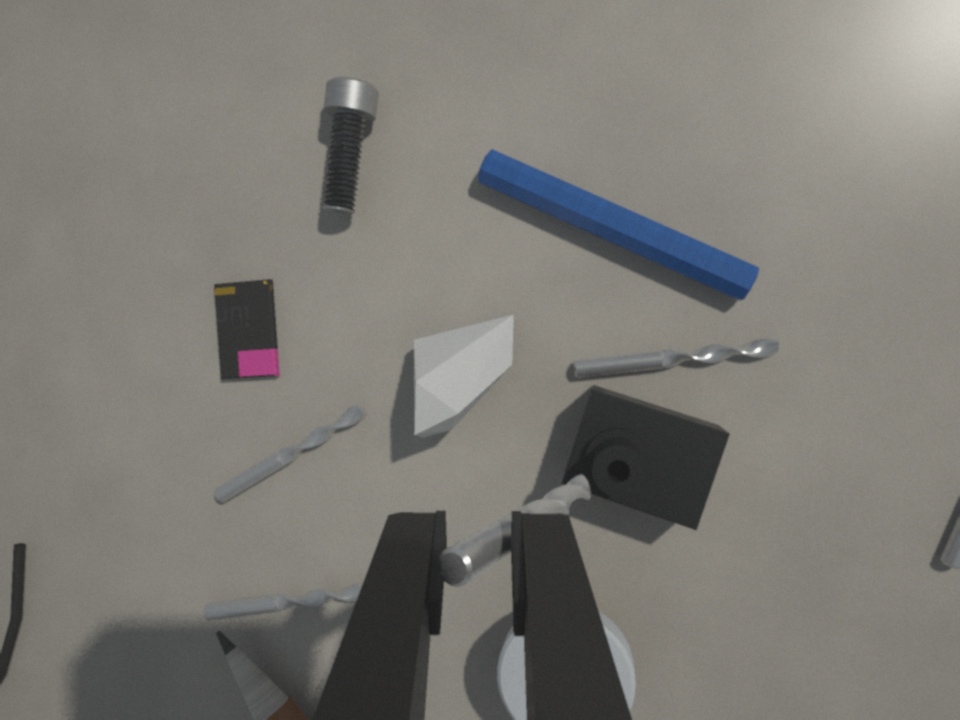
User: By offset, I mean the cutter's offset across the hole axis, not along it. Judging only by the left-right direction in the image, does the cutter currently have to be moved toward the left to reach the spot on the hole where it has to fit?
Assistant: No
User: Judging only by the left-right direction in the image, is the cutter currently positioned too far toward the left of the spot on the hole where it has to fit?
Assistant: Yes
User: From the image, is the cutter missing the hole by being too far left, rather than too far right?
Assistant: Yes
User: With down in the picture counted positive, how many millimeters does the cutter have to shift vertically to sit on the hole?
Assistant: 2 mm
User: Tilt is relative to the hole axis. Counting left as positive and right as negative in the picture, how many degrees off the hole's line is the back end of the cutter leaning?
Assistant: 16°
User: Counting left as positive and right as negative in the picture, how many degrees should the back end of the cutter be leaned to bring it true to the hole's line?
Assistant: -16°
